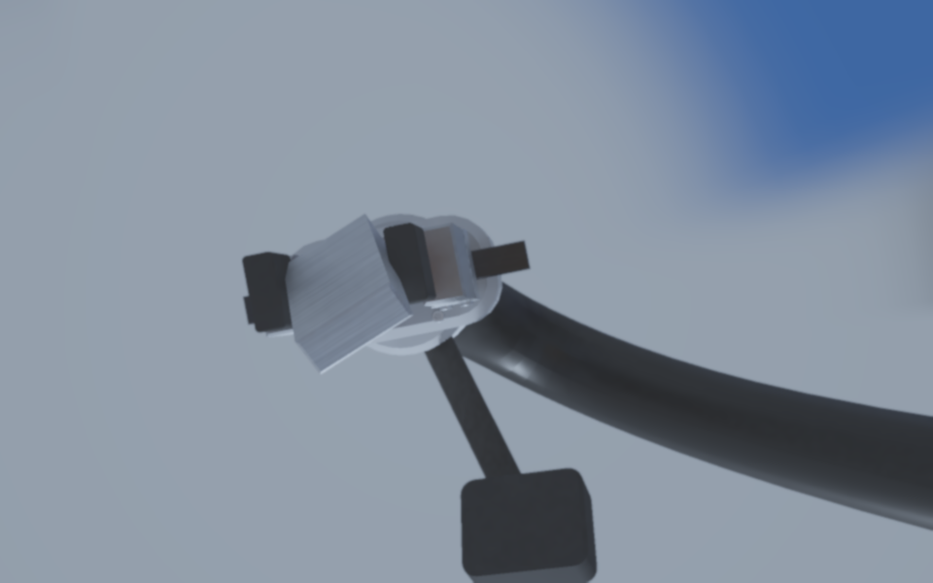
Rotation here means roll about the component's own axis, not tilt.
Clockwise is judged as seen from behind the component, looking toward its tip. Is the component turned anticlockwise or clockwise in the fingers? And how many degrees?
18 deg clockwise
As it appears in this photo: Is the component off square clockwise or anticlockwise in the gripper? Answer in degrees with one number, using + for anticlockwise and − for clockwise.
18
